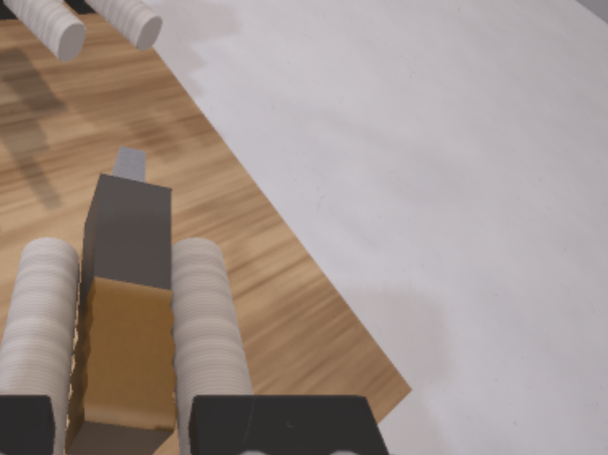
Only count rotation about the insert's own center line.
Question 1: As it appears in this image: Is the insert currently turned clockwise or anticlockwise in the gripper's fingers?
clockwise
